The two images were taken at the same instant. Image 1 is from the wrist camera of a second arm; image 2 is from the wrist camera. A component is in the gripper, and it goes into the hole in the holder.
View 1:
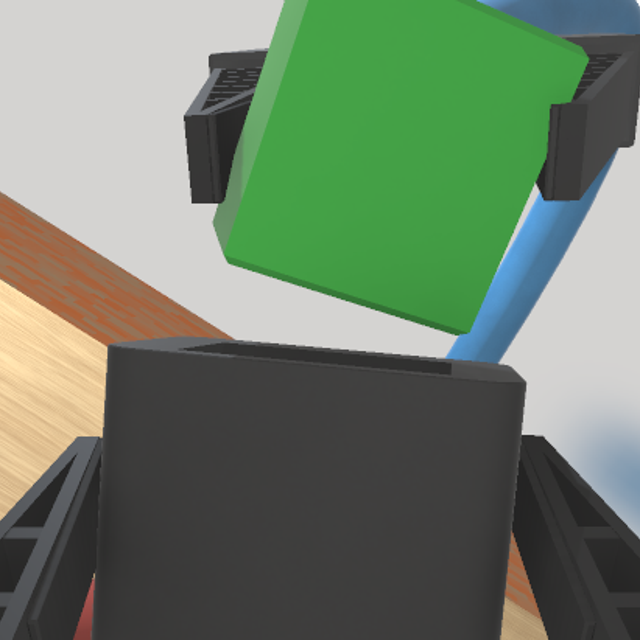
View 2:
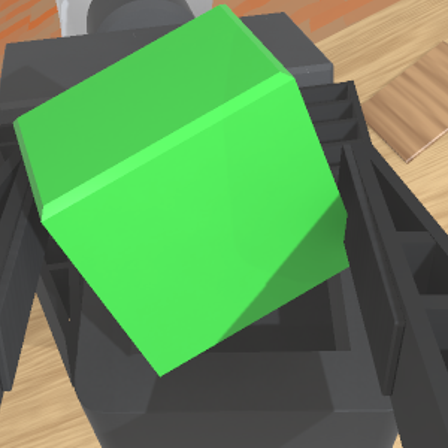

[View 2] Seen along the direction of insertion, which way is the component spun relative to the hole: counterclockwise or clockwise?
It's spun counterclockwise.
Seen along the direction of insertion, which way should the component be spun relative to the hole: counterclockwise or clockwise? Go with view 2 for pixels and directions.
It should be spun clockwise.
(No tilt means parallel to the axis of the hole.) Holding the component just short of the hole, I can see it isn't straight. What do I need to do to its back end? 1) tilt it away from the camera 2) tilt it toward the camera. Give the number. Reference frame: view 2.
2
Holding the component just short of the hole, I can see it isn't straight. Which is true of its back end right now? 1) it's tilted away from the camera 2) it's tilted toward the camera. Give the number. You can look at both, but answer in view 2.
1
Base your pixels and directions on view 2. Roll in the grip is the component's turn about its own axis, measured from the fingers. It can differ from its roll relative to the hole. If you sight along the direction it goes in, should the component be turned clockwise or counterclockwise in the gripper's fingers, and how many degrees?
Clockwise, 22 degrees
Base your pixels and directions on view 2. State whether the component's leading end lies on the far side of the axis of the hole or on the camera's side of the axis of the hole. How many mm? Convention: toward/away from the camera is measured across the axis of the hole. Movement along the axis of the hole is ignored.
Camera's side, 2.5 mm
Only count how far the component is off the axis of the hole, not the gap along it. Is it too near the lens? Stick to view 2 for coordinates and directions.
Yes
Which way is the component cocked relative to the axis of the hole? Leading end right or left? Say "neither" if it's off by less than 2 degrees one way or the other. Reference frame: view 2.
Right
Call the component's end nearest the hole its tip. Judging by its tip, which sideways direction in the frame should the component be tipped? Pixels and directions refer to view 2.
Left
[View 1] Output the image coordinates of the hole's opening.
(323, 356)
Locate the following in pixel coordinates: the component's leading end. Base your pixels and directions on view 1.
(331, 282)
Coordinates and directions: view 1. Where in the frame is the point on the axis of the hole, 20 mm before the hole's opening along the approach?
(333, 225)
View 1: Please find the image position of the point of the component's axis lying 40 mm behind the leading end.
(430, 20)
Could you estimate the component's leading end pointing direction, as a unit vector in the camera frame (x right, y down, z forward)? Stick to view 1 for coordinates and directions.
[-0.34, 0.90, 0.28]
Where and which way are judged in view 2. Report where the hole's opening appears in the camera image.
(236, 287)
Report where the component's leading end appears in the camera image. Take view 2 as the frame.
(236, 269)
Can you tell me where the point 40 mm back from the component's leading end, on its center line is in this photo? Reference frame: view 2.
(146, 109)
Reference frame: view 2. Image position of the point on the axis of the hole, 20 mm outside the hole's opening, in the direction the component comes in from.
(234, 232)
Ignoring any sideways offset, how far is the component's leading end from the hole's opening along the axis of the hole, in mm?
11.5 mm
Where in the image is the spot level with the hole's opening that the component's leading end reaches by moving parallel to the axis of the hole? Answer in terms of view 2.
(237, 299)
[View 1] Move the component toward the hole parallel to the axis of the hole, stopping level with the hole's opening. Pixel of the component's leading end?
(325, 355)
